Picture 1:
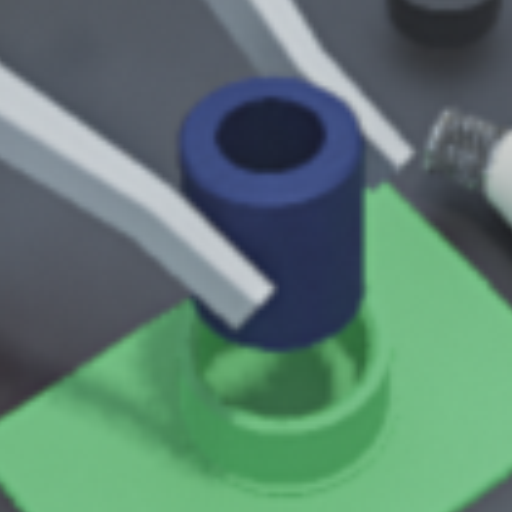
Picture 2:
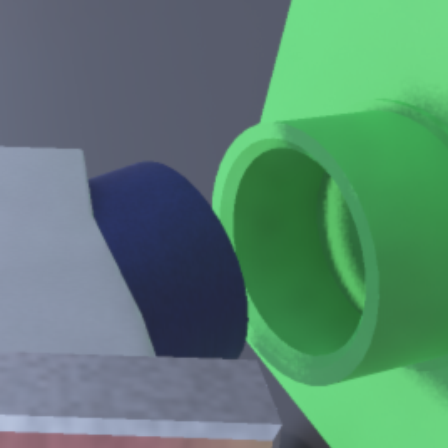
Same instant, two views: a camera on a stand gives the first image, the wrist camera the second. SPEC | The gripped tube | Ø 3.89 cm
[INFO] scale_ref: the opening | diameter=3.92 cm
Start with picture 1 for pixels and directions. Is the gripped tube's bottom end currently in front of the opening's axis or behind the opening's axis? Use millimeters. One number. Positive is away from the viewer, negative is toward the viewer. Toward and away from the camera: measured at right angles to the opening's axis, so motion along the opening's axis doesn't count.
-0.9
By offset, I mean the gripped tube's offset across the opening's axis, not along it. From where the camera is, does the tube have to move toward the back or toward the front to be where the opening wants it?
back
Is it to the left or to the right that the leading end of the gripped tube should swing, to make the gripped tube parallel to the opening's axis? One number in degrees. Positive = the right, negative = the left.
-1
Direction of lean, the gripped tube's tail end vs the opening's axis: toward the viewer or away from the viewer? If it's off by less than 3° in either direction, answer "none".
away
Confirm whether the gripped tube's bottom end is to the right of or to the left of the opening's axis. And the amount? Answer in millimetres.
0.8 mm left
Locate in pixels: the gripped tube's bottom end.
[278, 286]
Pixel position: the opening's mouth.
[283, 340]
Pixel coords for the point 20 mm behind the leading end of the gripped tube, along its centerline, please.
[275, 223]
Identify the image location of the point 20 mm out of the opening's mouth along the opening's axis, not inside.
[282, 293]
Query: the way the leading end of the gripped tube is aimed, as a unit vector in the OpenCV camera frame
[0.03, 0.65, 0.76]
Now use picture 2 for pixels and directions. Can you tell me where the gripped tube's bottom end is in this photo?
[174, 265]
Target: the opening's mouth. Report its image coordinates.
[283, 251]
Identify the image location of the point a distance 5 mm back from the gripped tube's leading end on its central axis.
[151, 274]
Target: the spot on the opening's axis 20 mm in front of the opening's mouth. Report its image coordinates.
[192, 268]
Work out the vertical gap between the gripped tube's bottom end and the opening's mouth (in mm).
23.9
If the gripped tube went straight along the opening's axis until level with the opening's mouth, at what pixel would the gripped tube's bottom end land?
[284, 246]
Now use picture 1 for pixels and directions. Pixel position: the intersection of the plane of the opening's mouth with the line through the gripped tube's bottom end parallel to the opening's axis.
[280, 343]
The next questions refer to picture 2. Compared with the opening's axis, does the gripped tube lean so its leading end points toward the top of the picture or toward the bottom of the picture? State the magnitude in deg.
10° up
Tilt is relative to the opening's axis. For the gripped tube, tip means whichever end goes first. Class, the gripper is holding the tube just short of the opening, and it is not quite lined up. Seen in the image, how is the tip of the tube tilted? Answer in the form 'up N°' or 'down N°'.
up 10°
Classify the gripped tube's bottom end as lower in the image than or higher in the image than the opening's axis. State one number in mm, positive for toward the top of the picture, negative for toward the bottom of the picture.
+1.0
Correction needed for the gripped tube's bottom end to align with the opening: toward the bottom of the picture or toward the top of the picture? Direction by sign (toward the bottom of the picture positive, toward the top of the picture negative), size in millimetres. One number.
+1.0
